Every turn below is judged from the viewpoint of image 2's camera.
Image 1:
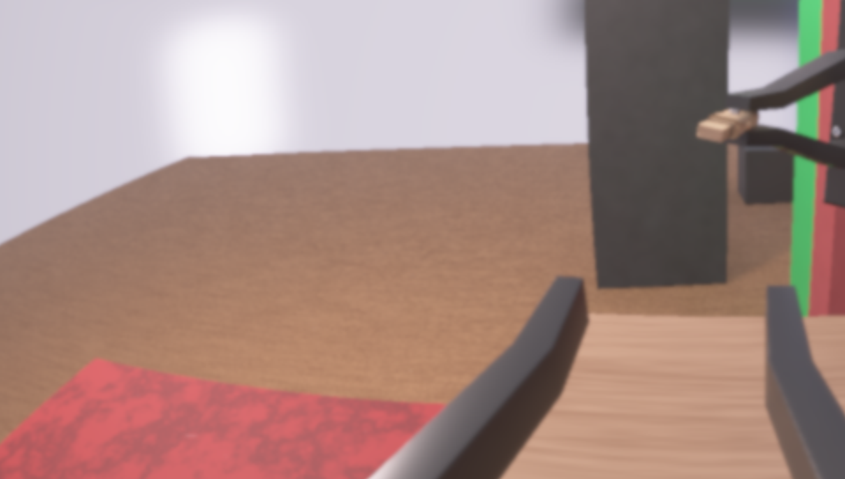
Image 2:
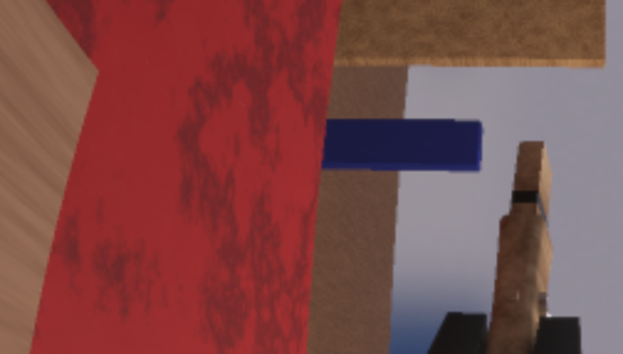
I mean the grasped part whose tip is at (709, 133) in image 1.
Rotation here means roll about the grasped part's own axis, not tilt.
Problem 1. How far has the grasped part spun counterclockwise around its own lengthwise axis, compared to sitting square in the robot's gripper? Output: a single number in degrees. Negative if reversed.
7
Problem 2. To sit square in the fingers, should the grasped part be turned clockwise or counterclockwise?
Clockwise
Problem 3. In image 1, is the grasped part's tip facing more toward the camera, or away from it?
Toward
